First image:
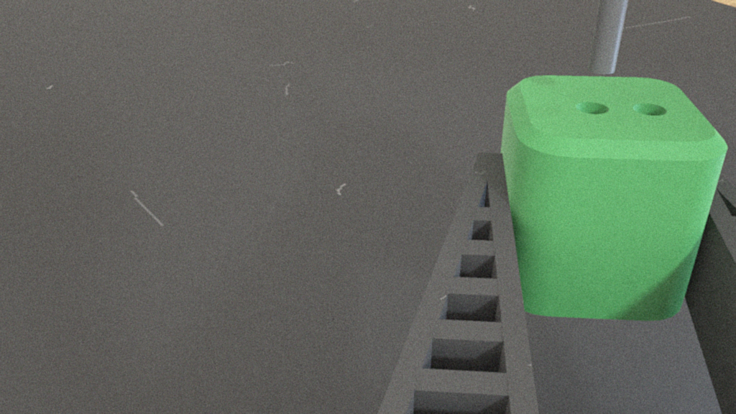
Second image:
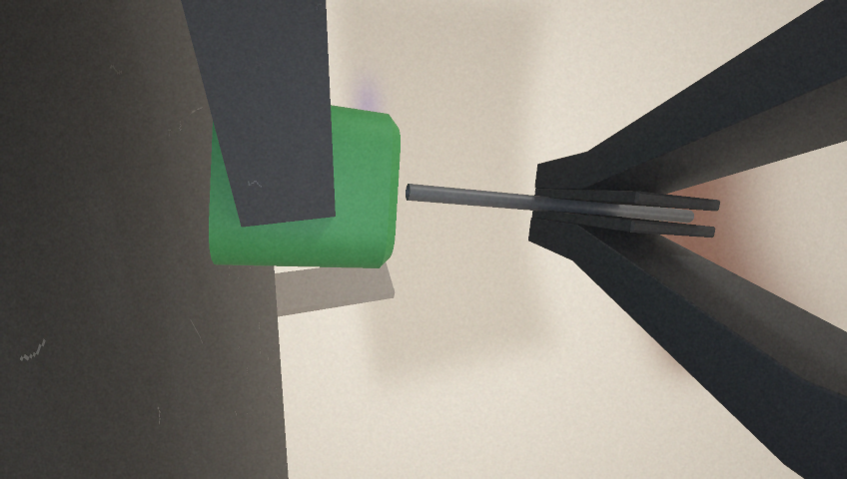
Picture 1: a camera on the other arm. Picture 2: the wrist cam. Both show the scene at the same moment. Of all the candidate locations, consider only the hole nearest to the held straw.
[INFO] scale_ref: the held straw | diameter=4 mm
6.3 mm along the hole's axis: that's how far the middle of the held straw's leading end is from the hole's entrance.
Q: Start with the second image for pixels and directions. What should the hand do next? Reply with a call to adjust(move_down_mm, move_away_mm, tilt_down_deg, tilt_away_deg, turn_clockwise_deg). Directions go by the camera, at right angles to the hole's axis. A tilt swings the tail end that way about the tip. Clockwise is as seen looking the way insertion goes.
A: adjust(0.0, 0.4, 0, 0, 0)
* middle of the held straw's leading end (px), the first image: (601, 69)
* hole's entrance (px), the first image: (592, 107)
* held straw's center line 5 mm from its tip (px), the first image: (606, 38)
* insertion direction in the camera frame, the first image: [0.01, 0.86, 0.51]
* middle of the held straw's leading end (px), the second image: (407, 191)
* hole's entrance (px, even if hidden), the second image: (381, 189)
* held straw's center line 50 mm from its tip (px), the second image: (581, 207)
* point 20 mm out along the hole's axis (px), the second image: (460, 196)
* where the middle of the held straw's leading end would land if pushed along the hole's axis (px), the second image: (381, 189)
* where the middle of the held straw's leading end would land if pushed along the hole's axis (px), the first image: (594, 107)
